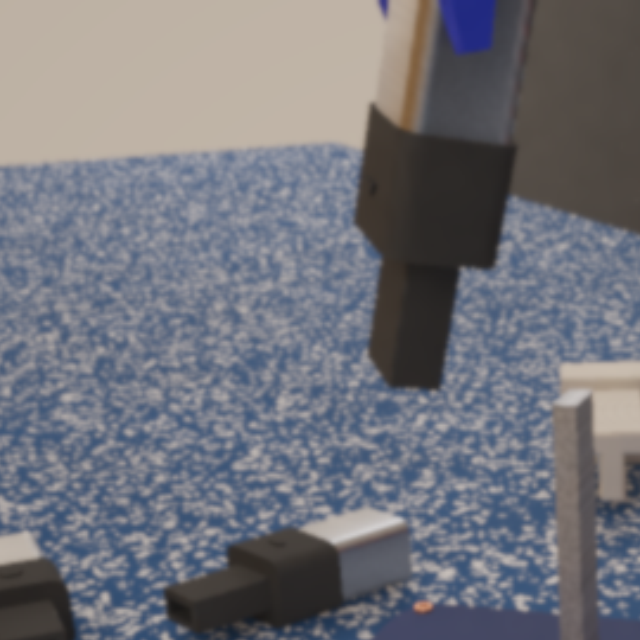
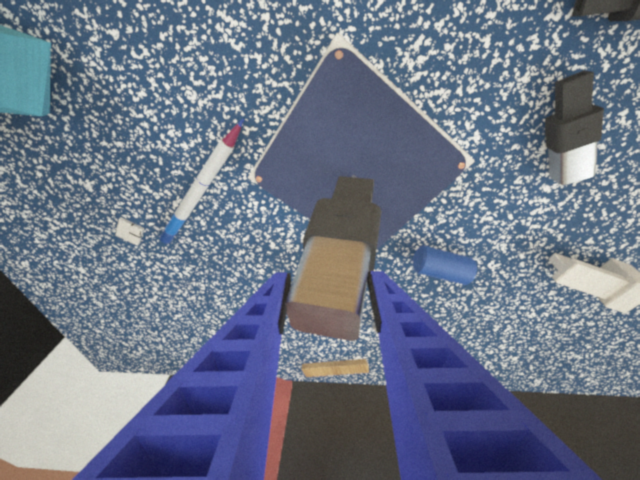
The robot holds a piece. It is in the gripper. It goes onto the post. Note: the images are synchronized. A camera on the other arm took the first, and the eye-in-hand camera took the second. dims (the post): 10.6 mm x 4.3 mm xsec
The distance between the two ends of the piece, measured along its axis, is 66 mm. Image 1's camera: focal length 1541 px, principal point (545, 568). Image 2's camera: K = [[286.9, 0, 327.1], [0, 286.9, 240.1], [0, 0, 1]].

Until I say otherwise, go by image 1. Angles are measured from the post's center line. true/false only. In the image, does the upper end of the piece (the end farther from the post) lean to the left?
false

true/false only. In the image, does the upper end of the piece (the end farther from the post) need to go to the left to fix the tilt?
true

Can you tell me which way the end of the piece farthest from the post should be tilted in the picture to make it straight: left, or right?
Left

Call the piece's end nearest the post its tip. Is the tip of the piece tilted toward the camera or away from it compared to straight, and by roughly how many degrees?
Away from the camera, 5°

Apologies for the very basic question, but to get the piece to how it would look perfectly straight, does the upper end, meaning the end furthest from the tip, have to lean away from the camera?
Yes

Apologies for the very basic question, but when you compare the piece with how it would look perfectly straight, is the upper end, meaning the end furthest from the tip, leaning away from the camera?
No

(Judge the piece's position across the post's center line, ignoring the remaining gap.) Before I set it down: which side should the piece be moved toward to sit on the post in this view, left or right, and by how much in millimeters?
Right, 28.7 millimeters

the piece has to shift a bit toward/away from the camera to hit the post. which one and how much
away, 11.8 mm

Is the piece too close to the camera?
Yes.

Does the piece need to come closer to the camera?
No.

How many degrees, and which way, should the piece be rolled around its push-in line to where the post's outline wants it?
38° clockwise.

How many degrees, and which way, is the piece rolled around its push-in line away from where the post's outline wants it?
38° counterclockwise.

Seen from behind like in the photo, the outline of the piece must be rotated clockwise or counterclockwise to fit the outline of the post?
clockwise
